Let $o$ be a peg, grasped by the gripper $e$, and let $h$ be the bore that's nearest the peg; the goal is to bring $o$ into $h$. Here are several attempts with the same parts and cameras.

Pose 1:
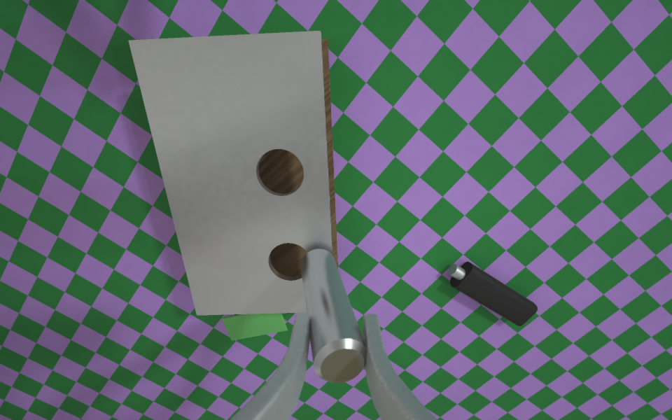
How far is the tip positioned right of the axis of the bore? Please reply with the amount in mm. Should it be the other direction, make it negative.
14.6

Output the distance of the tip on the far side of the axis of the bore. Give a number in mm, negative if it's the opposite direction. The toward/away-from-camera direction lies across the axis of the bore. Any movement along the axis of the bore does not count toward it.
-4.4

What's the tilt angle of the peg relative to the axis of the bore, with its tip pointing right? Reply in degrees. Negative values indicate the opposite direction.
-10.8

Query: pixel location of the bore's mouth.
(289, 262)

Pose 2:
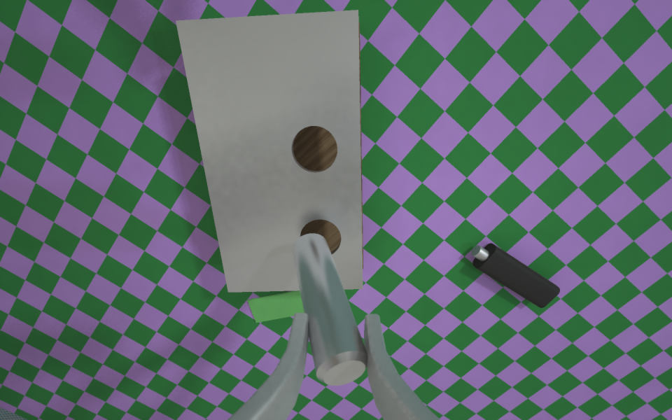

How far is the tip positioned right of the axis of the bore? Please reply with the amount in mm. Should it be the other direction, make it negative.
-5.2

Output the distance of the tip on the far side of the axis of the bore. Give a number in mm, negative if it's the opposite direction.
-0.9

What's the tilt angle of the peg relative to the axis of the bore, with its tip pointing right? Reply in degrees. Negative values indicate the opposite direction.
-18.6

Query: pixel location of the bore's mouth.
(320, 238)

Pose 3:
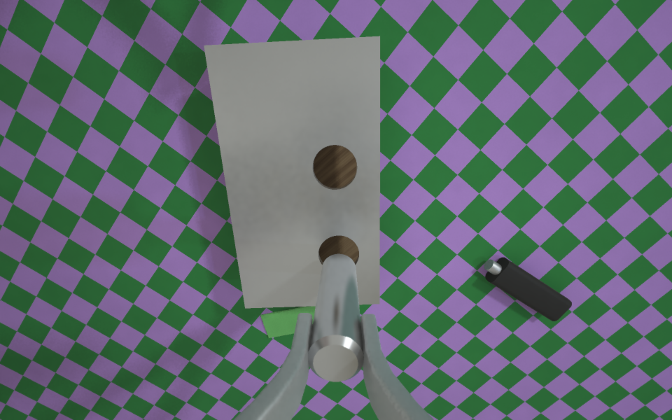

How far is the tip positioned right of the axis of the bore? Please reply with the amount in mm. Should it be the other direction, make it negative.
0.1

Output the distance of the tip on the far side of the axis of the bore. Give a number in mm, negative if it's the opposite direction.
4.0

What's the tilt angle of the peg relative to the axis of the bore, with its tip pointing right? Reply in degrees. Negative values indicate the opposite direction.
0.9

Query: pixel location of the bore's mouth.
(338, 254)
